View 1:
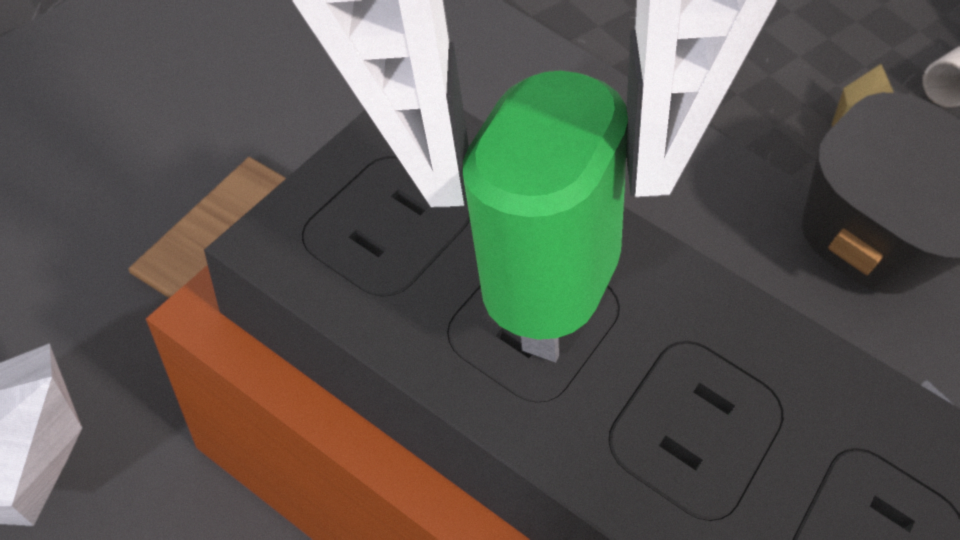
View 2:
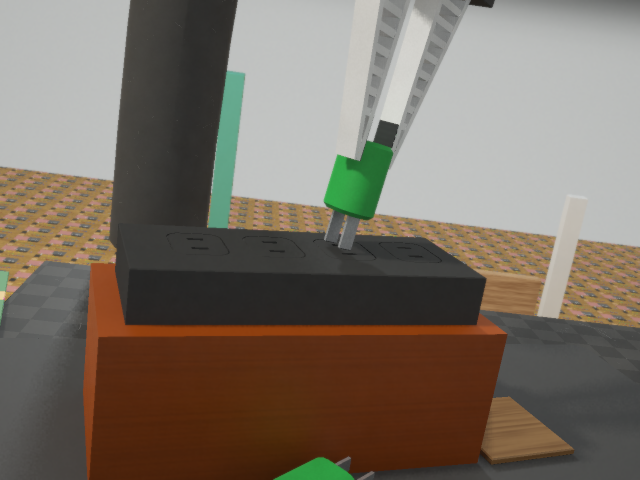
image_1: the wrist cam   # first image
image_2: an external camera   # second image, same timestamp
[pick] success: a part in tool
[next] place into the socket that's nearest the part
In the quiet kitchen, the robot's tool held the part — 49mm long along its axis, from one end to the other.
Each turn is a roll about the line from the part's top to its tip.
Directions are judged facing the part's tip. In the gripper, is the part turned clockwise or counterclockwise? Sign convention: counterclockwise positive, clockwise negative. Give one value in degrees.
25
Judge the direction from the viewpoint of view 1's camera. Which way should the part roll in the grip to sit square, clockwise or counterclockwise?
Counterclockwise
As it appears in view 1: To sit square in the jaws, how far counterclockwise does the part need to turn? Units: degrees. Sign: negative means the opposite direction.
25
